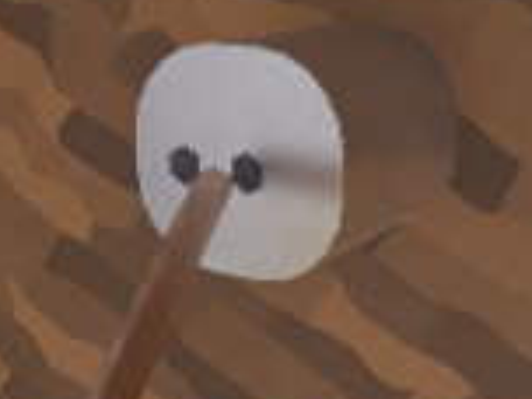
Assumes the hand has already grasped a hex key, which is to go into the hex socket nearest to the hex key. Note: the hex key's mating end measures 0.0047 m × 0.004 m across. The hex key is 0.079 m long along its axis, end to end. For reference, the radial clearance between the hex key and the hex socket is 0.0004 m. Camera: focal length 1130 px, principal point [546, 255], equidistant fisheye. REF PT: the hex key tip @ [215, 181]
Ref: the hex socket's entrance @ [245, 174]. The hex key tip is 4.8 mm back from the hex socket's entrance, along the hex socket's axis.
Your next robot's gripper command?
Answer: Swing the hex key's rear end 23° toward the top of the picture and 14° to the far side, pivoting on its tip. Shift the hex key 0.09 cm to the near side. Then guide it straight in.
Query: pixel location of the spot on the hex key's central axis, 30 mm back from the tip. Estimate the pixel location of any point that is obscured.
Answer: [142, 335]
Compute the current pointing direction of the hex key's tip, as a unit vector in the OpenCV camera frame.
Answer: [0.00, -0.55, 0.83]
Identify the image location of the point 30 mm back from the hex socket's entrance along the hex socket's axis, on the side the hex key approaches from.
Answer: [77, 234]
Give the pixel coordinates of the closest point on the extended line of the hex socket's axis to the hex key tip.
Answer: [222, 182]
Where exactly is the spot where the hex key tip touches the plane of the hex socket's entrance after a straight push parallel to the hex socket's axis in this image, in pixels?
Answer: [238, 173]
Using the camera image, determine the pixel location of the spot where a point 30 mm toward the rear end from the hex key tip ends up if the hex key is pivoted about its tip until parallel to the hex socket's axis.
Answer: [38, 244]
